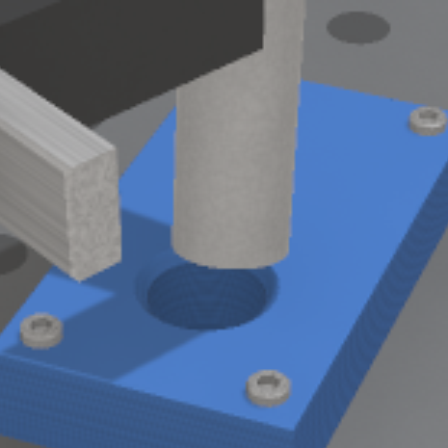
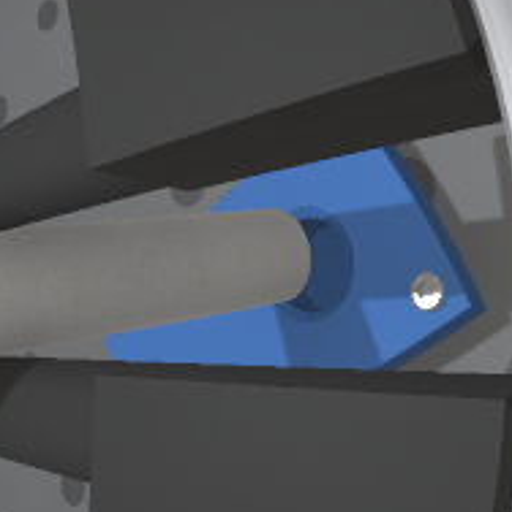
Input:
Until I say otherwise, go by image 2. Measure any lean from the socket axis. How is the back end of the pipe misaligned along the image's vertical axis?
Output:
Tilted down

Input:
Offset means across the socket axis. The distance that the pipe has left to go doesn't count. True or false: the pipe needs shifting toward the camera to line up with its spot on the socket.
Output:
True

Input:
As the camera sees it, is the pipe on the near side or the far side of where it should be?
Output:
the far side

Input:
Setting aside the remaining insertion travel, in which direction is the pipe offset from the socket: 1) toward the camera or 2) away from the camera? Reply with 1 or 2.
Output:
2

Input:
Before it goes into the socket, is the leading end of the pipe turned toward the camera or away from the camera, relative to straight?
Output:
toward

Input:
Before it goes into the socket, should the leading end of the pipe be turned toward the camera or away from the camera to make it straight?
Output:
away

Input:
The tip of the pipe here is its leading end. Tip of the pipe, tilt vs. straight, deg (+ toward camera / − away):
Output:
9°
